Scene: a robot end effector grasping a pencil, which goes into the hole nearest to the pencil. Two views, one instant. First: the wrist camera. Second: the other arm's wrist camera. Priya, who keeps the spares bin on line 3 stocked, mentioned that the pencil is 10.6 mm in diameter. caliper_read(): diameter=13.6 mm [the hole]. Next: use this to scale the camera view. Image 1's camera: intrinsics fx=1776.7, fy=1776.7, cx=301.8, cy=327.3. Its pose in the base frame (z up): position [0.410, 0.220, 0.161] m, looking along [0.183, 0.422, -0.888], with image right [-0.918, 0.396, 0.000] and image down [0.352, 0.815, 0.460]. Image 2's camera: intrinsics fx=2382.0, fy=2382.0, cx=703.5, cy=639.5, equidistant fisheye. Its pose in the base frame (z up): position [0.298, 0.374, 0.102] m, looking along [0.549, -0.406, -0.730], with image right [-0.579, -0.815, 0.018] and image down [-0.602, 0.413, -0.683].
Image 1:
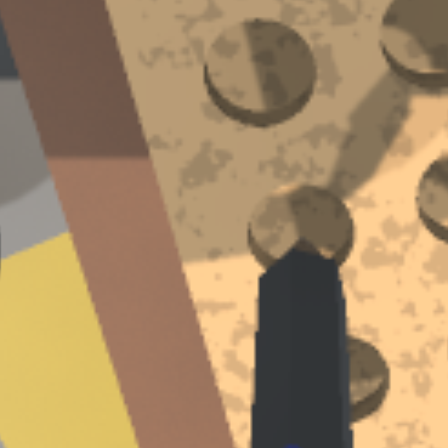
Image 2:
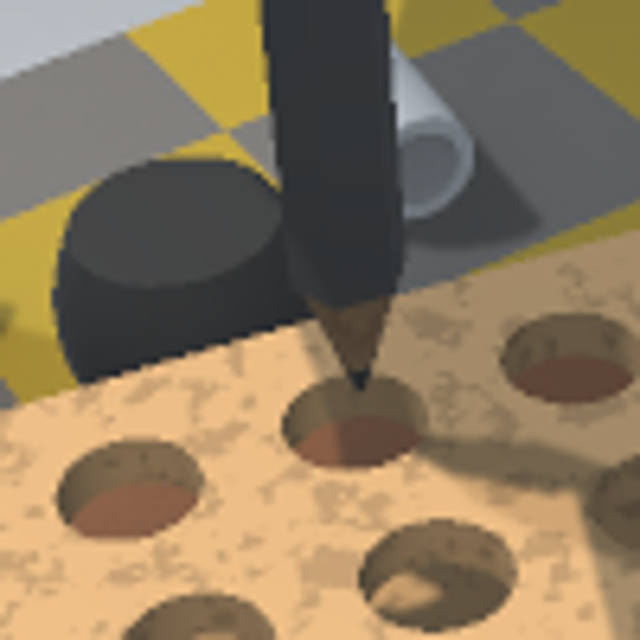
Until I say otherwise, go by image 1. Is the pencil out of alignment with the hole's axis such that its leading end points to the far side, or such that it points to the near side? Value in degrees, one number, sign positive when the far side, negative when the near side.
0
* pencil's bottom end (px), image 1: (302, 241)
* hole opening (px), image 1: (301, 233)
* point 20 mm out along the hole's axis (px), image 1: (300, 305)
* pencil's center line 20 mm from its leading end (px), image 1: (302, 314)
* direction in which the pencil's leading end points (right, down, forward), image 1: [0.00, -0.46, 0.89]
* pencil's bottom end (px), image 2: (360, 387)
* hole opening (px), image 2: (354, 421)
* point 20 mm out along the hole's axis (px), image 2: (336, 247)
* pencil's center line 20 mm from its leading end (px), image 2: (342, 208)
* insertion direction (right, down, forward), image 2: [-0.02, 0.68, 0.73]
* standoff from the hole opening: 4.1 mm
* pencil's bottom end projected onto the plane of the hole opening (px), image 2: (364, 421)
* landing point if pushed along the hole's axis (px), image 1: (302, 227)
